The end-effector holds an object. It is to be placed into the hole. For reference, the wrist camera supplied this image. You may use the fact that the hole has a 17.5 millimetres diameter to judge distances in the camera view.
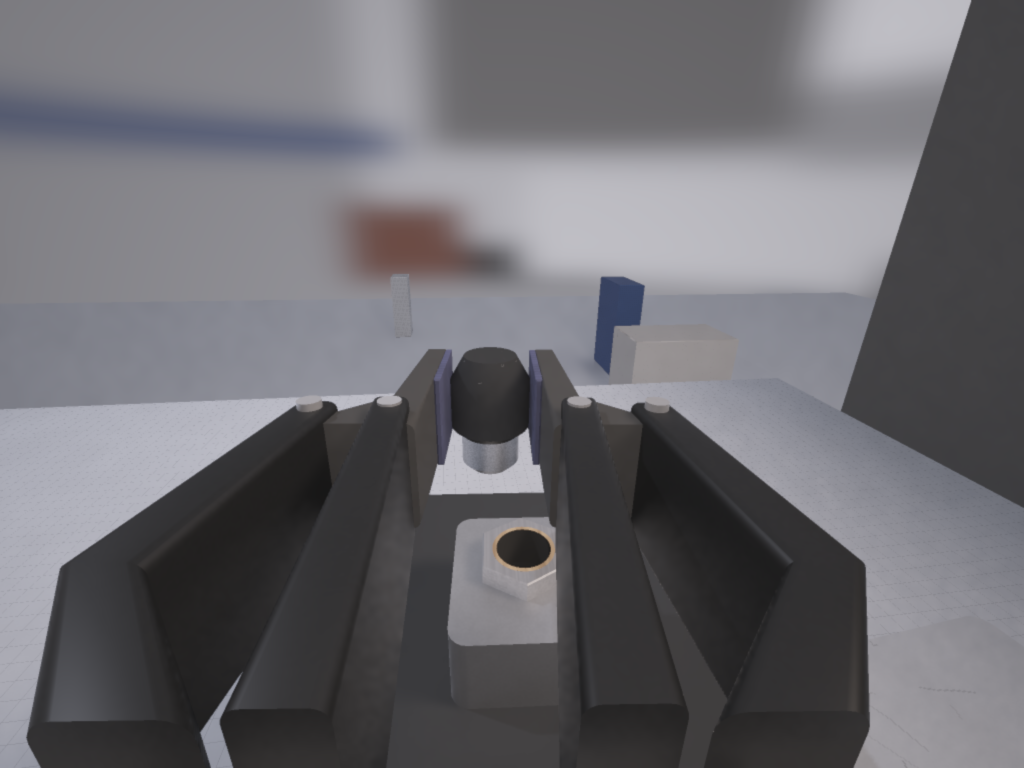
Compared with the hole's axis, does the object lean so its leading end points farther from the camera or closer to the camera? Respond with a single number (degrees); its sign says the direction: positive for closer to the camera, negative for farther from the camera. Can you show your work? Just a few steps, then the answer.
If it were straight, the object would be seen about 58° from end-on
It's seen about 58° from end-on
Its back end leans 58 - 58 = 0°
Answer: 0
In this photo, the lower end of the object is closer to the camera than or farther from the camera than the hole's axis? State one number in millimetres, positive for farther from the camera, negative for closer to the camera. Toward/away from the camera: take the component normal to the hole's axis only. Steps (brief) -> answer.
Leading end at (490, 463), hole at (523, 547)
Gap along the axis ≈ 27.6 mm
Pushed straight in, it lands at (490, 535)
Its miss has a component of 12.2 px farther from the camera
Scale that way ≈ 2.15 px/mm
Offset = 12.2 / 2.15 = 5.7 mm
Answer: 5.7
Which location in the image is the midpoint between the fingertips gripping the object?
(490, 386)
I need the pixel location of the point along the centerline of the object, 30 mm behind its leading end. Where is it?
(490, 372)
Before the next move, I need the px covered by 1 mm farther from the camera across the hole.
2.2
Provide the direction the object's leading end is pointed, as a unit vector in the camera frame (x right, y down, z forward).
[-0.01, 0.93, 0.37]
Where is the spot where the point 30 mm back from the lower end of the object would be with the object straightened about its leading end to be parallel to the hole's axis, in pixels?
(490, 372)
